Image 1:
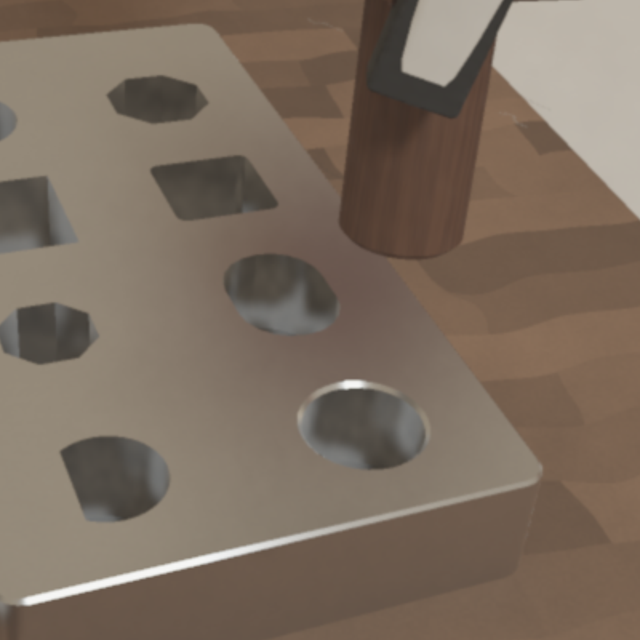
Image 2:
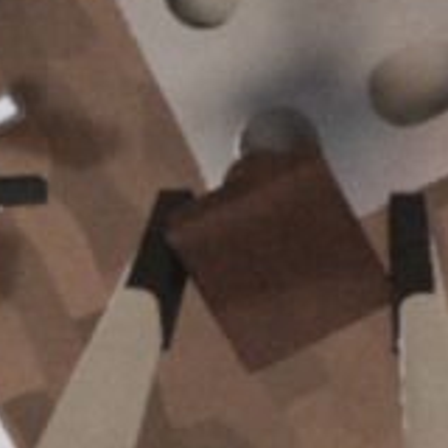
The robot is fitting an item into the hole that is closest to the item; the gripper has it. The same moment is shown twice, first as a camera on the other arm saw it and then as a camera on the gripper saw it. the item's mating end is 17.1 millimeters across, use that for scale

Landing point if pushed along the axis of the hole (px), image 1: (371, 429)
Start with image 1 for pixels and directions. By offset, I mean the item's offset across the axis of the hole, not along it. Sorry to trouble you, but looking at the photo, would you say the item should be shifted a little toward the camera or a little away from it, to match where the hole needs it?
away
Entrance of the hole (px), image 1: (364, 424)
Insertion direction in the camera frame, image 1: [-0.09, 0.78, 0.62]
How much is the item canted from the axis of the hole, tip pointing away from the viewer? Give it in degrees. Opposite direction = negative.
-7
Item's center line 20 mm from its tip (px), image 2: (271, 217)
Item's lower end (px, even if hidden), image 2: (264, 190)
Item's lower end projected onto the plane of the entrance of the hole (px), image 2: (274, 153)
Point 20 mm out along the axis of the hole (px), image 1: (379, 319)
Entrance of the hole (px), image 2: (279, 148)
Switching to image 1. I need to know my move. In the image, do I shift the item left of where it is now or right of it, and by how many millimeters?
Left of it, 1 mm
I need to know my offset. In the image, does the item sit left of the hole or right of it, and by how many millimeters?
Right of it, 1 mm
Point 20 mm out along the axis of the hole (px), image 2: (274, 167)
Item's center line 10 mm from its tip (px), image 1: (409, 167)
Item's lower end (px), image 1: (399, 234)
